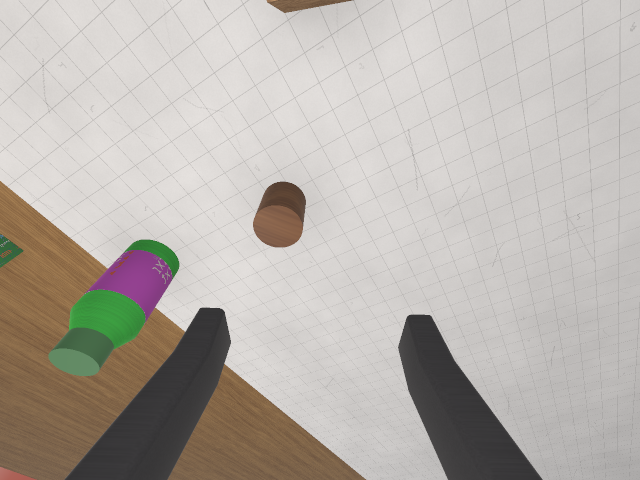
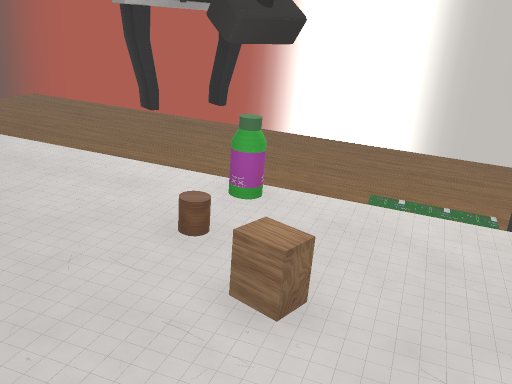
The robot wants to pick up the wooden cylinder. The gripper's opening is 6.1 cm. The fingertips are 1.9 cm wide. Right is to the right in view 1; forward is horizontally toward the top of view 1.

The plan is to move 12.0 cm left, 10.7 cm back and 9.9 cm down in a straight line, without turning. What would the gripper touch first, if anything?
The bottle
